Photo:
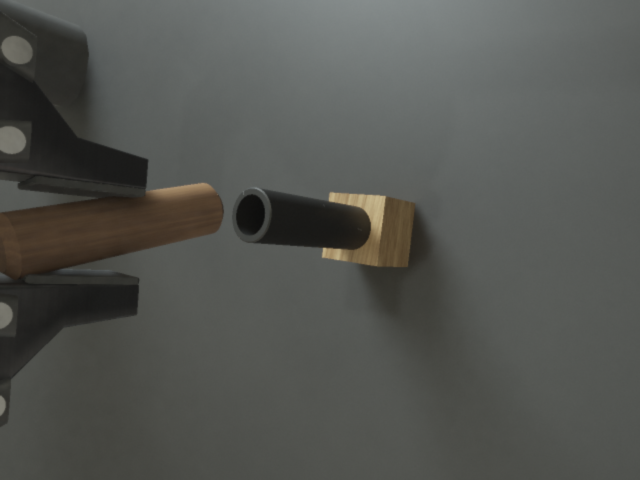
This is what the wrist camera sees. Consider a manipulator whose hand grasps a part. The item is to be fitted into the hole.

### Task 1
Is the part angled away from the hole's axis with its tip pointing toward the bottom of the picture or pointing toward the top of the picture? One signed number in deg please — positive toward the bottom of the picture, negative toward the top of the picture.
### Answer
-15

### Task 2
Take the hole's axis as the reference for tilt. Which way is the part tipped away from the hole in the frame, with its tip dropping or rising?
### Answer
rising

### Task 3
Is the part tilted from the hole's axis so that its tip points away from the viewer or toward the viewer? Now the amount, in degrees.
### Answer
toward, 2°

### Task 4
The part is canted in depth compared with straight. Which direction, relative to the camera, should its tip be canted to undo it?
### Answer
Away from the camera

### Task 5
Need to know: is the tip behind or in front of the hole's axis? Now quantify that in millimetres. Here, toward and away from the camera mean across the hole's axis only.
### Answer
in front, 15.4 mm

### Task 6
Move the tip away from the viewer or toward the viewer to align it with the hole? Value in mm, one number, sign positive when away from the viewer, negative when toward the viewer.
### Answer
15.4

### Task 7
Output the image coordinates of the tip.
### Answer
[212, 207]

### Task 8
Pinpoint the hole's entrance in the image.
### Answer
[250, 214]

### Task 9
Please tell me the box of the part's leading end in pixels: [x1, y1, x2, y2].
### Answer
[201, 189, 223, 225]

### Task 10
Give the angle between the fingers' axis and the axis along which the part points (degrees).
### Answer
18°

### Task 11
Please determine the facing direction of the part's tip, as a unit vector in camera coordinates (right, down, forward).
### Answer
[0.66, -0.20, 0.73]

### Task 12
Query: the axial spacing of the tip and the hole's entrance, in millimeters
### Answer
27.5 mm

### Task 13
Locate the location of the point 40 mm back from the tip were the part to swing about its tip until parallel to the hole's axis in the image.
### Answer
[41, 185]

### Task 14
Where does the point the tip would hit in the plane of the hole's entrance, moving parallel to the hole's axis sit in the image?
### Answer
[287, 217]

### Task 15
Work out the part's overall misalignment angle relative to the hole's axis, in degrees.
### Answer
15°
